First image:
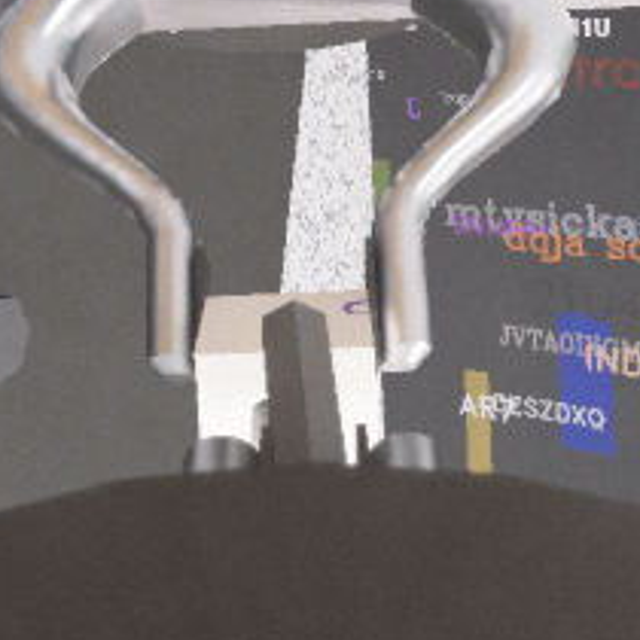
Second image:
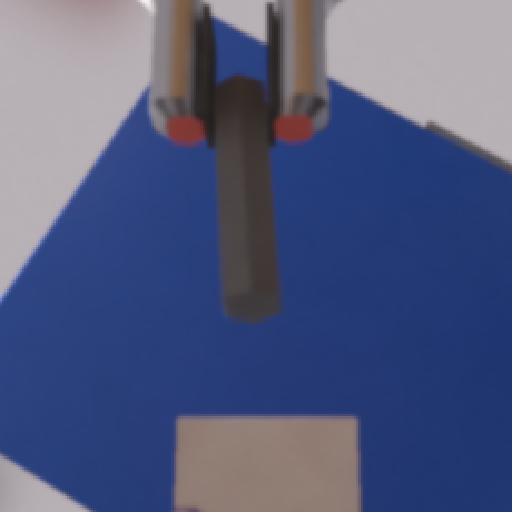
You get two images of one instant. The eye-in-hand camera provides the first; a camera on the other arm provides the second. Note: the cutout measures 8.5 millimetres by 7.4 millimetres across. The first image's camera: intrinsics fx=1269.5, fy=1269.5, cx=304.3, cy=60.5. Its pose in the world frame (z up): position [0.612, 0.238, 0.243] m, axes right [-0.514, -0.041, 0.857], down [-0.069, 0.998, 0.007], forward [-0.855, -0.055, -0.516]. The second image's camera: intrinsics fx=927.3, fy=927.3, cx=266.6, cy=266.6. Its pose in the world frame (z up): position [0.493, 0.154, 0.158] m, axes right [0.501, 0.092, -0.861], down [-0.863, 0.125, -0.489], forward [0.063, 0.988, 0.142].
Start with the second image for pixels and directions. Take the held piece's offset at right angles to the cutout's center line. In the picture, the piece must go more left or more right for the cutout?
More right

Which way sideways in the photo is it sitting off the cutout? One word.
left

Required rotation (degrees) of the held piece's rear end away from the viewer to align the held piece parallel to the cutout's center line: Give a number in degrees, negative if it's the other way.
-12.9

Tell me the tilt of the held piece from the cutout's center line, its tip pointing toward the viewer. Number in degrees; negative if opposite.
12.9

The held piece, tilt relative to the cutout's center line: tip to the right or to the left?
Right

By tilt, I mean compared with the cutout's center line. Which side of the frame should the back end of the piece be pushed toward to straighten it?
Right

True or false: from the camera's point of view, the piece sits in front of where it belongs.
True
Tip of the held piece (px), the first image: (293, 328)
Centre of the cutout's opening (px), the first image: (280, 424)
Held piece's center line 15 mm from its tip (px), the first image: (303, 419)
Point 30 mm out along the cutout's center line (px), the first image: (273, 568)
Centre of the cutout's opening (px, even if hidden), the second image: (274, 431)
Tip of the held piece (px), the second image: (252, 307)
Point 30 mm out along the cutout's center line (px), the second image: (274, 213)
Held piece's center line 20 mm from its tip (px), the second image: (244, 170)
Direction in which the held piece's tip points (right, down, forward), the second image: [0.06, 0.84, -0.55]
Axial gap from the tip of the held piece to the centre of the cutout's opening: 11.2 mm
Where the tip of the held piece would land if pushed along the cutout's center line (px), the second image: (252, 405)
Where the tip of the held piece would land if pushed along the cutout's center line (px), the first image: (294, 291)

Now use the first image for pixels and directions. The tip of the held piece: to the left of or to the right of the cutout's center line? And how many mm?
1.1 mm right

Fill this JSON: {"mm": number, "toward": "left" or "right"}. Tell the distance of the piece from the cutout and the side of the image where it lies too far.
{"mm": 1.1, "toward": "right"}
